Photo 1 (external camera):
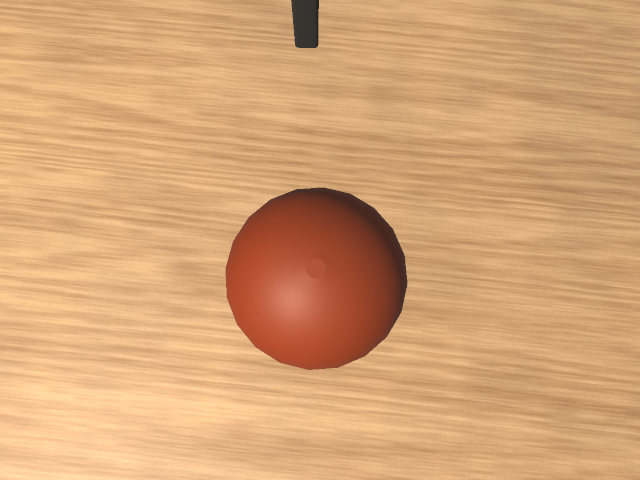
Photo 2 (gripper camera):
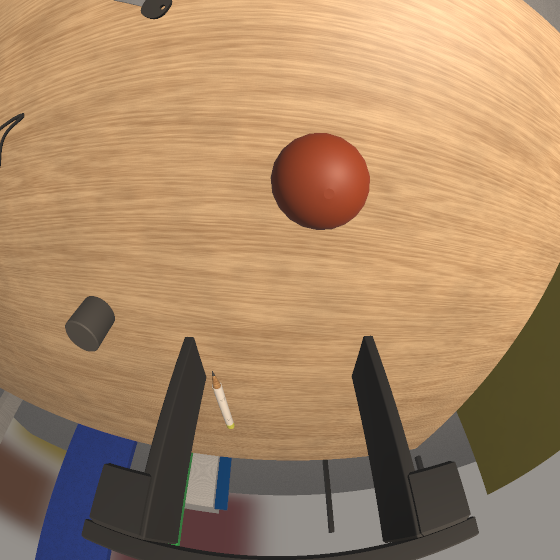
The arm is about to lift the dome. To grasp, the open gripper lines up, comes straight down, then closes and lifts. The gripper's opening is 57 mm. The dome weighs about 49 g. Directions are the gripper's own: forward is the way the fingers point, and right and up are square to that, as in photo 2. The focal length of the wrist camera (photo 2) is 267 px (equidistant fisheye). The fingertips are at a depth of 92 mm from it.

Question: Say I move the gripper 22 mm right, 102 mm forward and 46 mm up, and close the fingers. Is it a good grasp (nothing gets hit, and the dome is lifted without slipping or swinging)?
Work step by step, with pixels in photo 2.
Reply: Open fingertips: (268, 170) and (359, 173)
Their height above the table: 18 mm
Way in: a finger hits the dome at (362, 192).
Answer: No.

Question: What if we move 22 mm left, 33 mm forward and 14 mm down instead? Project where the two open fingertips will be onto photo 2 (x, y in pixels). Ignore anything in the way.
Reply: (178, 324) and (291, 325)

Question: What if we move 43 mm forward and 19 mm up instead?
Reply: (215, 254) and (341, 254)
